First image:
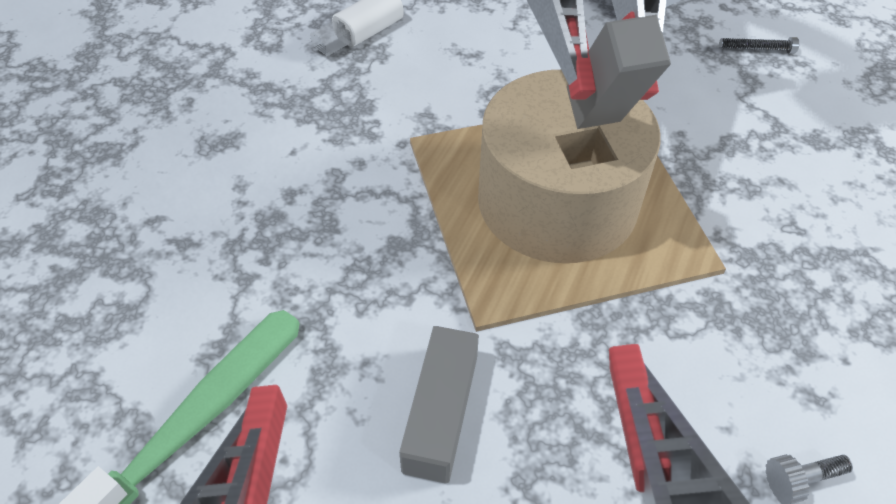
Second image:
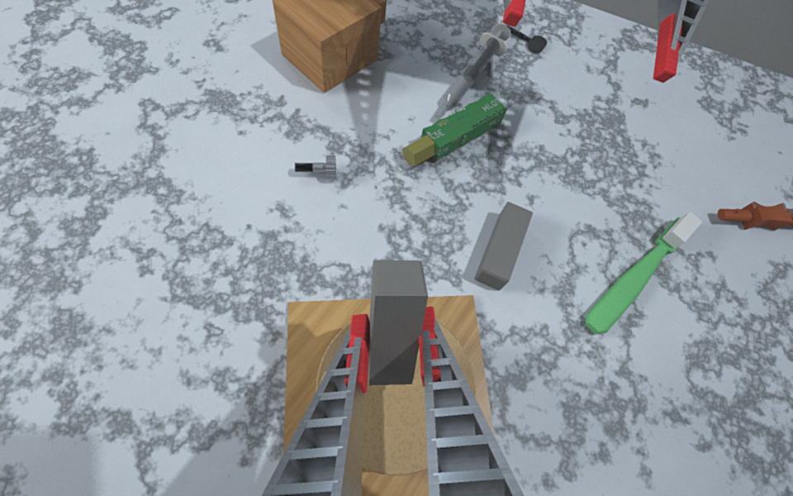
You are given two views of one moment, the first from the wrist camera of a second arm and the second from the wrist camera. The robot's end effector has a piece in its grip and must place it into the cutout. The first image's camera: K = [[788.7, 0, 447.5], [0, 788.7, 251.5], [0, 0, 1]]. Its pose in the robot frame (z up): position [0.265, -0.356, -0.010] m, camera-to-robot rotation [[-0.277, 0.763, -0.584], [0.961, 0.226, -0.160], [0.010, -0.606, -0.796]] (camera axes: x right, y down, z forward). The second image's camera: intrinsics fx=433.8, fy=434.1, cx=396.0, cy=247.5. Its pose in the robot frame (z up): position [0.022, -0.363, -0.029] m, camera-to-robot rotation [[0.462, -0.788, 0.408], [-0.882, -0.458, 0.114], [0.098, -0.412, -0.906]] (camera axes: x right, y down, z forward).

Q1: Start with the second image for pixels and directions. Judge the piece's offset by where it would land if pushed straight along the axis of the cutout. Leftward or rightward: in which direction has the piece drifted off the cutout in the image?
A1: Leftward
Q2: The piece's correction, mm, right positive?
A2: 2.6 mm
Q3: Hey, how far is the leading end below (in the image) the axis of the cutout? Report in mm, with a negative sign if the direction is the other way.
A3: 6.4
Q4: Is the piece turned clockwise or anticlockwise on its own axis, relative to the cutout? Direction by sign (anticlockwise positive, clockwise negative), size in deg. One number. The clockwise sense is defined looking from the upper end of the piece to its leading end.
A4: -2
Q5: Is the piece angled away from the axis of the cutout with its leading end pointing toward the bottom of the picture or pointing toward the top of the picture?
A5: Down
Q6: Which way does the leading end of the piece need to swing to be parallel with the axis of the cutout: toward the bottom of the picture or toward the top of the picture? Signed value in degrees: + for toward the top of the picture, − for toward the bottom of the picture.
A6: 26
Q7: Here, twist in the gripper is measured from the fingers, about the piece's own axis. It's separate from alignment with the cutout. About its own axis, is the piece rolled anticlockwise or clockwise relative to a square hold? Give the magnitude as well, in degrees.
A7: Anticlockwise, 4°
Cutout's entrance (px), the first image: x=585, y=146
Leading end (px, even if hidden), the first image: x=592, y=105
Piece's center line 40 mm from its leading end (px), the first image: x=630, y=54
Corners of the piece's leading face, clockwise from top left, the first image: x=569, y=90, x=606, y=84, x=616, y=120, x=578, y=127
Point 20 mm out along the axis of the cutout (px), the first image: x=593, y=104
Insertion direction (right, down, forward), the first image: [-0.01, 0.61, 0.80]
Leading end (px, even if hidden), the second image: x=389, y=368
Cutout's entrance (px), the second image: x=392, y=357
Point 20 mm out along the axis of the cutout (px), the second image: x=397, y=347
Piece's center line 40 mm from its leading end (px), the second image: x=397, y=293
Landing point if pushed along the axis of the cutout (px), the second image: x=386, y=373
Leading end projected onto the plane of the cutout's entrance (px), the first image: x=586, y=133
